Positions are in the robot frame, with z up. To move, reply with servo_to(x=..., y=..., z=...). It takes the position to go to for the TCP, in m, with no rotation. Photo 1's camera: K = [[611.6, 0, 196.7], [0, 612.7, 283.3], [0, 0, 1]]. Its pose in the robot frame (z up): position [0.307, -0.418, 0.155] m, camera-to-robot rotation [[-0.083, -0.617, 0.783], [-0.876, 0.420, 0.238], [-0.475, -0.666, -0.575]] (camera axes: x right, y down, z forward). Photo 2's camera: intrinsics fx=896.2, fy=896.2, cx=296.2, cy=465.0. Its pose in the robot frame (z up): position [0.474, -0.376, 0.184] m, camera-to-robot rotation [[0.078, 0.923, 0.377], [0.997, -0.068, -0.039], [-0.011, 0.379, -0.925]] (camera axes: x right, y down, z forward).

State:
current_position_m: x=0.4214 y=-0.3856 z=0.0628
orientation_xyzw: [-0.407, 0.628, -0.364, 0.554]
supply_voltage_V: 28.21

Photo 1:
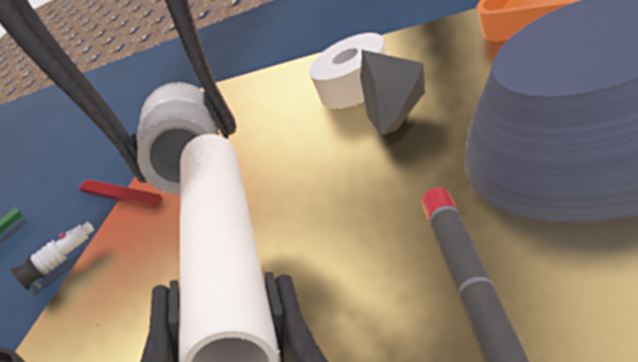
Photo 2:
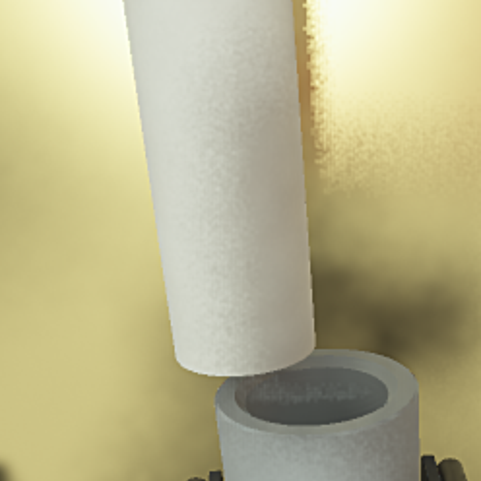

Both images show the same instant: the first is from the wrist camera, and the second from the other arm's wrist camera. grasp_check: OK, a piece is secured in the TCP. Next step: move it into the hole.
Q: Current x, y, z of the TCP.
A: x=0.4214 y=-0.3856 z=0.0628
